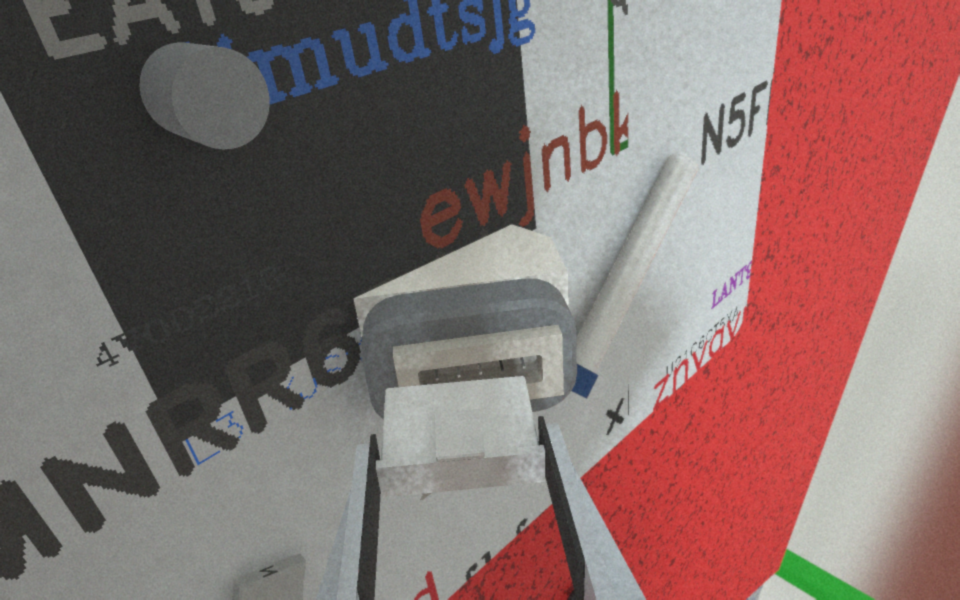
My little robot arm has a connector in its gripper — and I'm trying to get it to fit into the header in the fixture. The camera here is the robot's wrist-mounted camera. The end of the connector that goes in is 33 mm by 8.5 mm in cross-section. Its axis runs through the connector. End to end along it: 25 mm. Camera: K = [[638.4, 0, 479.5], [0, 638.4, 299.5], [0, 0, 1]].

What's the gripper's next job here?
Swing the connector's rear end 2° to the right and 4° toward the viewer, pivoting on its leading end. Shift the connector 7.0 mm to the right and 9.1 mm away from the viewer. Then slide it straight in.
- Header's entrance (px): (481, 376)
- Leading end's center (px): (456, 394)
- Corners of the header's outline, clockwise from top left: (417, 371), (542, 354), (543, 381), (421, 398)
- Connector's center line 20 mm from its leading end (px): (461, 458)
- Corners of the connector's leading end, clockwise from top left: (385, 387), (524, 375), (525, 401), (389, 414)
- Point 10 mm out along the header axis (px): (485, 399)
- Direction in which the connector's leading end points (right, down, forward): [-0.08, -0.55, 0.83]
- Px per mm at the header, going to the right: 3.7
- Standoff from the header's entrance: 17.8 mm
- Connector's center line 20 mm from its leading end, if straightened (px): (463, 453)
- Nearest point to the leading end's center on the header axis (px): (489, 419)
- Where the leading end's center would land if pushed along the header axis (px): (451, 353)
